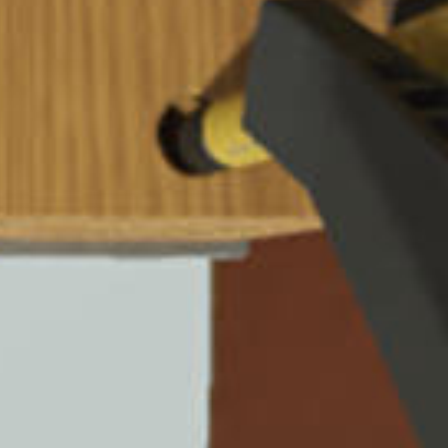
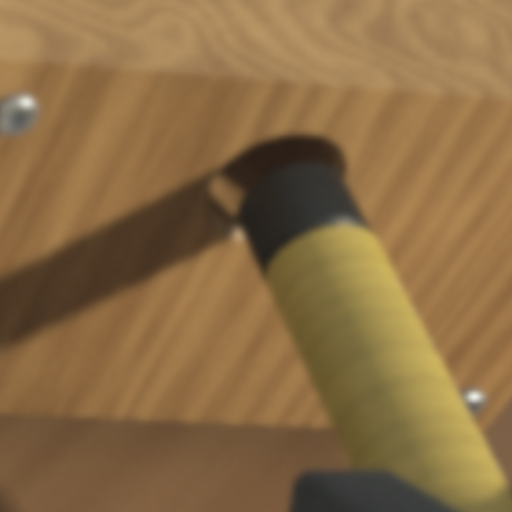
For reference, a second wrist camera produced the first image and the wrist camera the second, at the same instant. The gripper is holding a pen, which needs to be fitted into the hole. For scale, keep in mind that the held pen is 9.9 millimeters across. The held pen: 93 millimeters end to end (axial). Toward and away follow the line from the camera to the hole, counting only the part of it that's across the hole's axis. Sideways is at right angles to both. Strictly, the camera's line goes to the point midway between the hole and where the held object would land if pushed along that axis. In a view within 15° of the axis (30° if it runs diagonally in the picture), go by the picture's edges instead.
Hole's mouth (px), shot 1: [196, 132]
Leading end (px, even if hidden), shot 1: [206, 140]
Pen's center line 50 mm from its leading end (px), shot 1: [398, 74]
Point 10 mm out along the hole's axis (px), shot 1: [226, 122]
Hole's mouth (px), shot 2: [274, 188]
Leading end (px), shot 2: [287, 195]
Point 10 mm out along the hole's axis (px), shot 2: [311, 261]
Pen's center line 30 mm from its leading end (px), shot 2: [410, 442]
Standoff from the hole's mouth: 2.6 mm
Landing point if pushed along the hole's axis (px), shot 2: [277, 177]
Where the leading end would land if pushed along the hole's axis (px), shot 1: [198, 142]
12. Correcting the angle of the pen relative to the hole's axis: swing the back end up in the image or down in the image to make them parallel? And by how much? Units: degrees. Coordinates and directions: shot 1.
0°
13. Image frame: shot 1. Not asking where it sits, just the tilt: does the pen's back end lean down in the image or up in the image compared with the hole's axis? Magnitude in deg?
0°
